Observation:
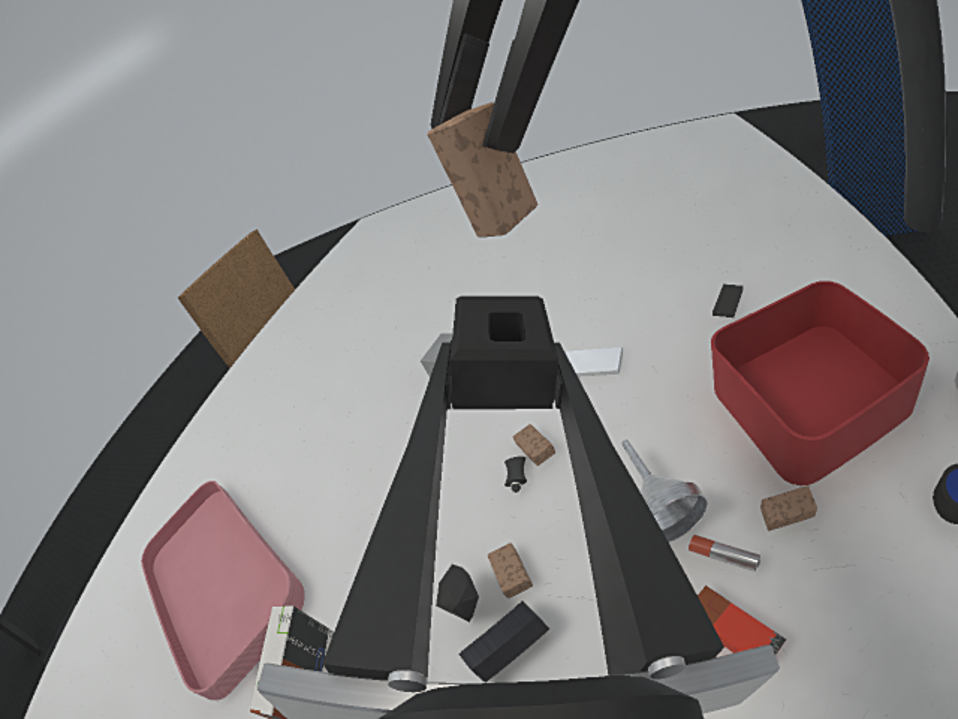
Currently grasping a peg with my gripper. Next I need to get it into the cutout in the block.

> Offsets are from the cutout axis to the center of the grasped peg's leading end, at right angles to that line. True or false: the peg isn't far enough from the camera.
True

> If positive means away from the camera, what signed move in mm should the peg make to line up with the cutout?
+7.2 mm

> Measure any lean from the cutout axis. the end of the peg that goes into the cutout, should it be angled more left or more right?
left

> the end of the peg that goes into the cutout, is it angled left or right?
right

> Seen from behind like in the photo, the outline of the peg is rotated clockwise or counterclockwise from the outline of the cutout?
clockwise

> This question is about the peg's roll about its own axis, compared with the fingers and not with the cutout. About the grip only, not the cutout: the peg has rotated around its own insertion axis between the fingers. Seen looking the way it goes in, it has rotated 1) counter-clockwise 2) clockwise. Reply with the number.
1

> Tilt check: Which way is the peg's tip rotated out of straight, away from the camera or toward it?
The tip is rotated 3° away from the camera.

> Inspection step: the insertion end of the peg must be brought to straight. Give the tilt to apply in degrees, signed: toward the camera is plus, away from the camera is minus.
3°
